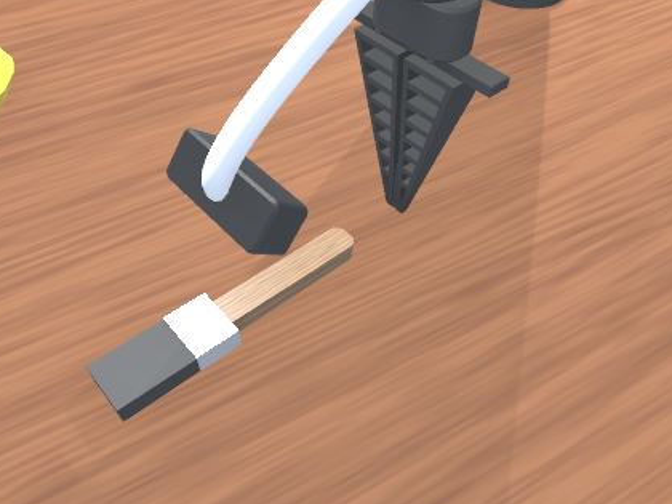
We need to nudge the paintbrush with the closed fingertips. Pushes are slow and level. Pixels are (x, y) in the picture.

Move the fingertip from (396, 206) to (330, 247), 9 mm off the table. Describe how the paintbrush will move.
It slides along with almost no turn.
